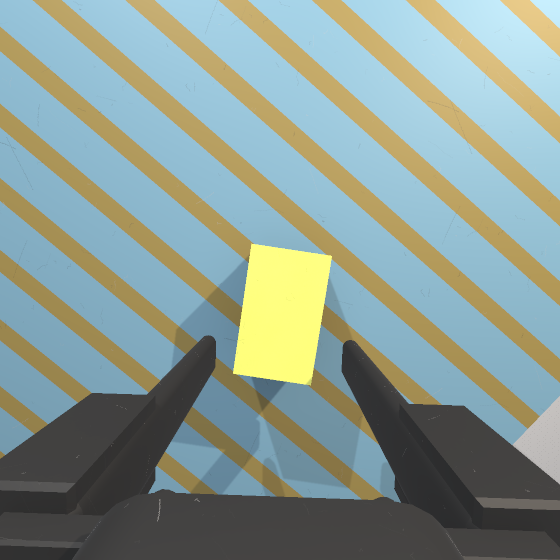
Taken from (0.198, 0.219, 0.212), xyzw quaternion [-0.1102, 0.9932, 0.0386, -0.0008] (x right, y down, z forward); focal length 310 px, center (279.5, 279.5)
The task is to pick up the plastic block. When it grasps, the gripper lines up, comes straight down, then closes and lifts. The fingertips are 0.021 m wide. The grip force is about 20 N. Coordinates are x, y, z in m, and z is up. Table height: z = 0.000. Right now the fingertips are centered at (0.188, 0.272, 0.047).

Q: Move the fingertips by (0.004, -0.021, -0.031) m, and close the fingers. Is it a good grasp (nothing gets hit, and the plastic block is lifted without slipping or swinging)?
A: Yes

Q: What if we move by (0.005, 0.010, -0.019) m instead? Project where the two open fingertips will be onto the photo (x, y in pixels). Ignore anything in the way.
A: (211, 358) and (324, 362)
